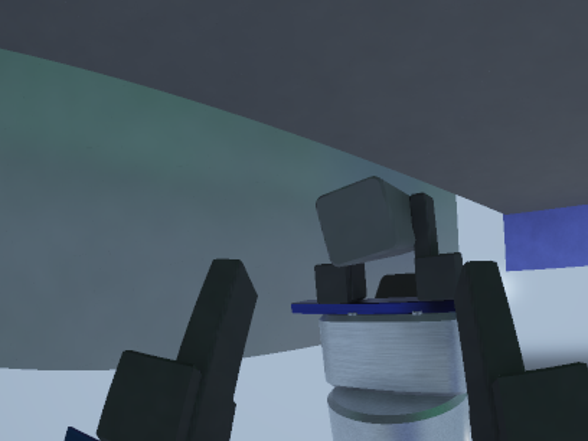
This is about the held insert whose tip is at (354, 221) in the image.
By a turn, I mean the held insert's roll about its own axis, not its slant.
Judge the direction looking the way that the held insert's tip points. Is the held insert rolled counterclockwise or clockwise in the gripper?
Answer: clockwise

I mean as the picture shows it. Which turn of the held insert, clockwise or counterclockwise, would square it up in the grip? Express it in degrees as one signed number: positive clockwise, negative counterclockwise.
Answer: 11

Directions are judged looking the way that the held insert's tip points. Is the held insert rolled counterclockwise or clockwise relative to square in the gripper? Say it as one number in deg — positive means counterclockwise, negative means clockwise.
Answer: -11
